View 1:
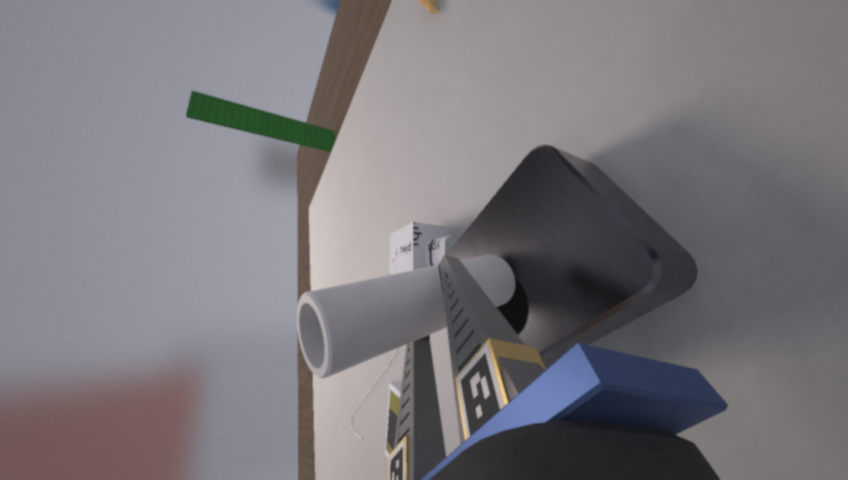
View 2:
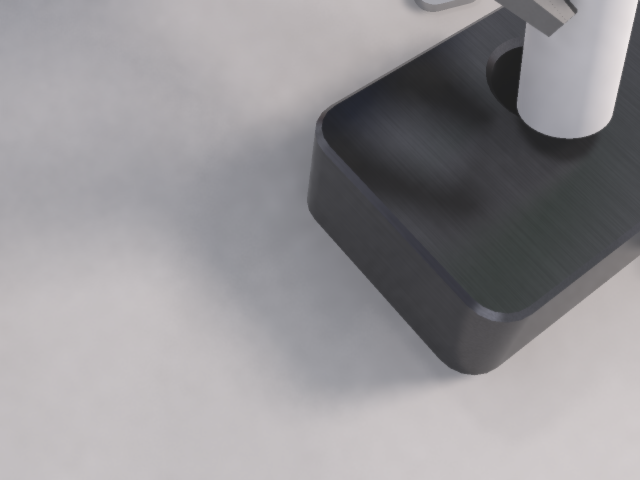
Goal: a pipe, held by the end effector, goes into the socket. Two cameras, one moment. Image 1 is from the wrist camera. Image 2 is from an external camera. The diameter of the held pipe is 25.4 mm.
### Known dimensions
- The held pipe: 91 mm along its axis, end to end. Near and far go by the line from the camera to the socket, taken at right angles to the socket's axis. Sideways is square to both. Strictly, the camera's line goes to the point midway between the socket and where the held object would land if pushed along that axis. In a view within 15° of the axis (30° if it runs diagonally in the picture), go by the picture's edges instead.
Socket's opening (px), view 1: (500, 304)
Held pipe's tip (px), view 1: (492, 279)
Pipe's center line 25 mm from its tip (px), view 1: (459, 289)
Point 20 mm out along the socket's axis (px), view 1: (470, 306)
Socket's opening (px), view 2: (543, 79)
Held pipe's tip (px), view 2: (564, 106)
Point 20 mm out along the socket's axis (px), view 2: (565, 29)
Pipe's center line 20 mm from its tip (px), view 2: (574, 46)
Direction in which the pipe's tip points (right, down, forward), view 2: [0.08, 0.65, 0.76]
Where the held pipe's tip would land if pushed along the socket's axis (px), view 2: (561, 113)
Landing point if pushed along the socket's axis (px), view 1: (496, 279)
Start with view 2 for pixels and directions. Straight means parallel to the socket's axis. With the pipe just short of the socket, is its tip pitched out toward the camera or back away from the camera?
Out toward the camera
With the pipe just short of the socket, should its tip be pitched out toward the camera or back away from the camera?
Back away from the camera
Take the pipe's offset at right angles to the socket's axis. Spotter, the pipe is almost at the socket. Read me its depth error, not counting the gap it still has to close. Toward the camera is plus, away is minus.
+9.2 mm
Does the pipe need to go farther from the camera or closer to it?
Farther from the camera, by 9.2 mm.
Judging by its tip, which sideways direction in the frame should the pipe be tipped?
Left
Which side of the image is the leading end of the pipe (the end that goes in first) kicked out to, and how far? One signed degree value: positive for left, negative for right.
-12°
